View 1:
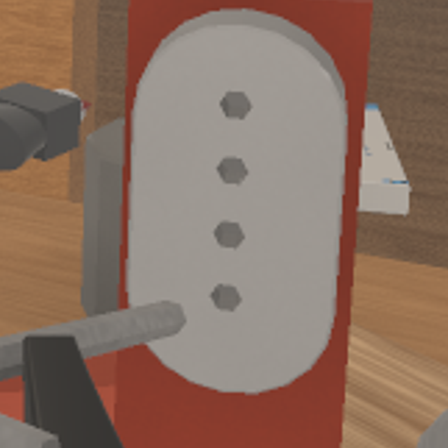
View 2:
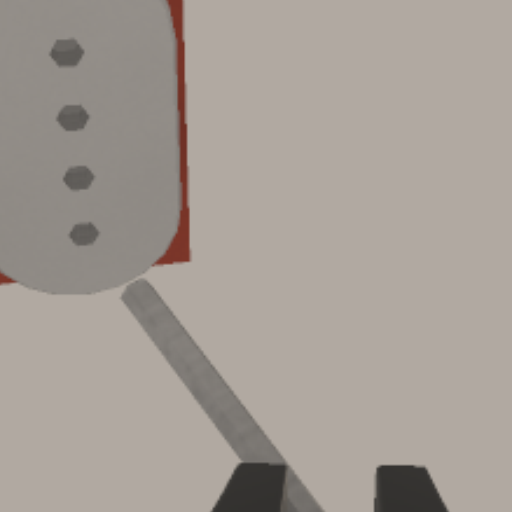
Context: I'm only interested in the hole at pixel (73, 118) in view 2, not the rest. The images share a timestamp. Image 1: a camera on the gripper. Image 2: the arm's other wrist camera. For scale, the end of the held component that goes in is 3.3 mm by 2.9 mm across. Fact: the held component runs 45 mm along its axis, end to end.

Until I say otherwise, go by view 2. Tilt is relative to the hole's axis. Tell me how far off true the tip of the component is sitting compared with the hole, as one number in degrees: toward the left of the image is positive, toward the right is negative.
21°
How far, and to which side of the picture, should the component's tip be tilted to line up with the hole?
21° to the right
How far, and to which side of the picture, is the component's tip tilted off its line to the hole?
21° to the left
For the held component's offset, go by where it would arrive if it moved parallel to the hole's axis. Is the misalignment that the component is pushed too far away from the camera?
Yes
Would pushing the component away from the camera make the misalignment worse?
Yes
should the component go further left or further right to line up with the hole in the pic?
further left
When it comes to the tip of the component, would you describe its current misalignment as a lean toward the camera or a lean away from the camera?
Toward
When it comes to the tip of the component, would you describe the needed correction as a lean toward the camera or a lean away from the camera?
Away
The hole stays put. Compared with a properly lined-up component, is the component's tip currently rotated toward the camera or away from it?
The tip is rotated 19° toward the camera.
